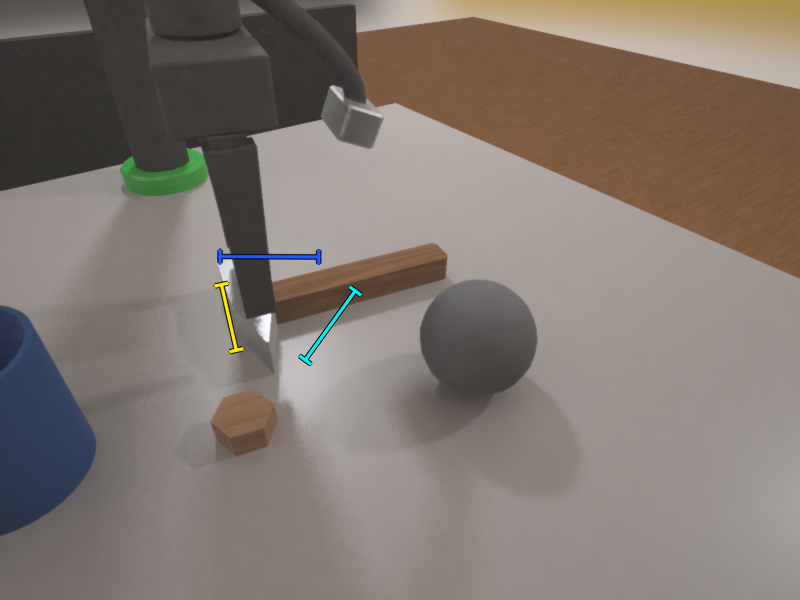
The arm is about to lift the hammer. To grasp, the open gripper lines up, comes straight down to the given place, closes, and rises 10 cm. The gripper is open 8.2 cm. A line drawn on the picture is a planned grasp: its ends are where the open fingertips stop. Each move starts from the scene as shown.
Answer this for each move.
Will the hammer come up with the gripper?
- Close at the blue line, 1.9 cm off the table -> No
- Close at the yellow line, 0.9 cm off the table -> No
